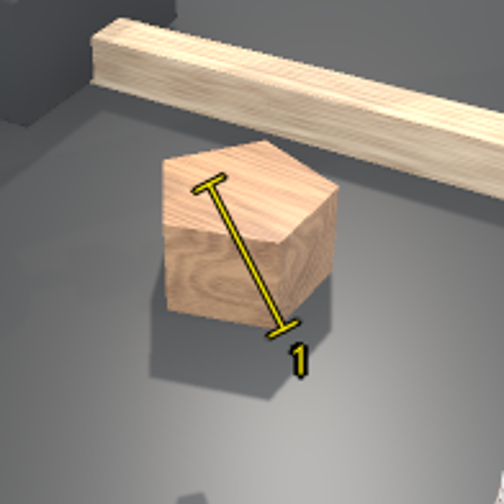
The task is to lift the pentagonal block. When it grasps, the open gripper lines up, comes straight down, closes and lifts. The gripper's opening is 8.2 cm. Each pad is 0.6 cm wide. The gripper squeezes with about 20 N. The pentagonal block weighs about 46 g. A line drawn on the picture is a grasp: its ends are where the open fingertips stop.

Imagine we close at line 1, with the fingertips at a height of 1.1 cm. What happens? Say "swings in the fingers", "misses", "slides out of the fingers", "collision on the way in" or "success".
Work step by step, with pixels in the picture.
Open fingertips: (209, 183) and (283, 329)
Way in: clear.
The fingers overlap it by 2.3 cm from their tips.
Width at the pads: 5.5 cm
Once gripped, the pads press on it head-on.
Weight: about 46 g
Center of mass: (241, 232), 0.3 cm horizontally from the middle of where it's gripped
The pads can hold that.
Answer: success
